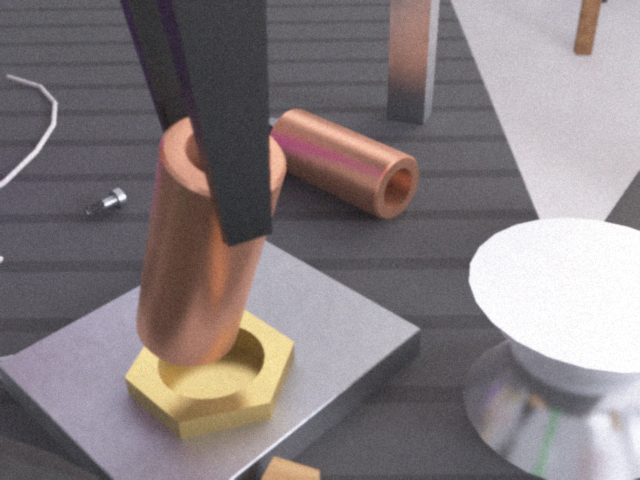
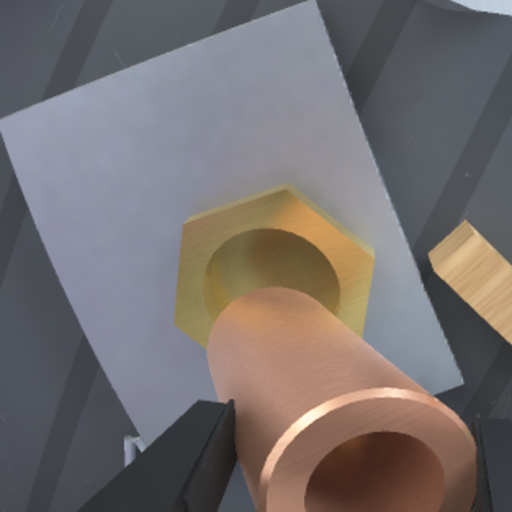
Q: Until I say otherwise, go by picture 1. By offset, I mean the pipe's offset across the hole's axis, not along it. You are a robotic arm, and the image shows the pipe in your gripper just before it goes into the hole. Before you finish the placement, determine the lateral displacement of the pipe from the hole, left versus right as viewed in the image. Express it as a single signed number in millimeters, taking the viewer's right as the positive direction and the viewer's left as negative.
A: -7 mm

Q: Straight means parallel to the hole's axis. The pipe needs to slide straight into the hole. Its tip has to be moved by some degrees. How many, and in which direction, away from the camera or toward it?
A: 14 degrees, toward the camera.

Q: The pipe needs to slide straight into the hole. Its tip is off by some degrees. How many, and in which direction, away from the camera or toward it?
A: 14 degrees, away from the camera.

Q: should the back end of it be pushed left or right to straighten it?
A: left

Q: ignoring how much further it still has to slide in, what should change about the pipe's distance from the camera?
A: make it farther
